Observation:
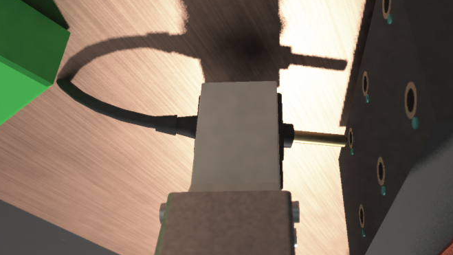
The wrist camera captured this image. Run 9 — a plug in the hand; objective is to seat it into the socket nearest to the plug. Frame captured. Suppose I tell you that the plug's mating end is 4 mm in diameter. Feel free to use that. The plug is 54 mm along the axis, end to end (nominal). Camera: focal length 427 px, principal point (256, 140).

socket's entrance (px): (350, 138)
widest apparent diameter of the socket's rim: 14 px
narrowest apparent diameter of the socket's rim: 3 px
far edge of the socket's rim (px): (349, 138)
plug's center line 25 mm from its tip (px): (269, 134)
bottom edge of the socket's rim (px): (351, 145)
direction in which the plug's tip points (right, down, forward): [0.99, 0.09, 0.14]
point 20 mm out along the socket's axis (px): (288, 139)
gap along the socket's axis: 1 mm
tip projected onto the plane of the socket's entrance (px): (350, 141)
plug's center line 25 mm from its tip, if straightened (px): (267, 142)
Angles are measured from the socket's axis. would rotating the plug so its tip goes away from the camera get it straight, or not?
no
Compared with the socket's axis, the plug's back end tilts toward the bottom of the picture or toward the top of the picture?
up
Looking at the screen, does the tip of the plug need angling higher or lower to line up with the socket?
Higher
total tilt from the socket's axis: 12°
